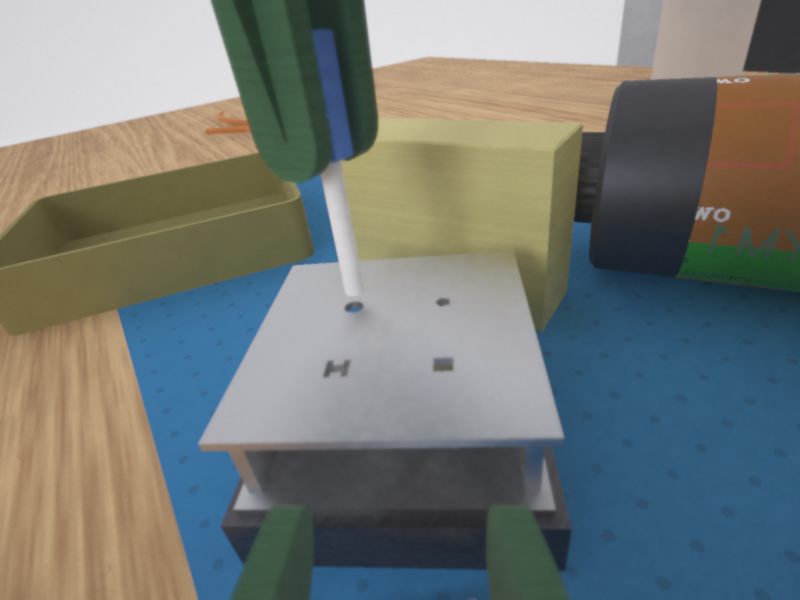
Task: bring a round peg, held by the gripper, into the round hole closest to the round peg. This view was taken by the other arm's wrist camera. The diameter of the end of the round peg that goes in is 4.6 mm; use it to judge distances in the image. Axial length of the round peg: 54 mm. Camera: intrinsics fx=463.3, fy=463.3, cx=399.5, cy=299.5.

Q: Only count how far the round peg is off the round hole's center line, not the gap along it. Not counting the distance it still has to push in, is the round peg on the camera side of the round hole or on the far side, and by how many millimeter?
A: On the far side, 1.1 mm.
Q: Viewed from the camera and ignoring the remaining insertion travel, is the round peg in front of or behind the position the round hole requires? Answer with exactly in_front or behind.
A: behind
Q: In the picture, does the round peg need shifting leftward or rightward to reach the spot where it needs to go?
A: It needs shifting leftward.
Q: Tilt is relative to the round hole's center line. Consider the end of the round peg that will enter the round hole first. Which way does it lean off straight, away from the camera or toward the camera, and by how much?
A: Toward the camera, 3.3°
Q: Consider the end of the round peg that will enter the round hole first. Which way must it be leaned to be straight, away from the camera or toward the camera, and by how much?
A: Away from the camera, 3.3°
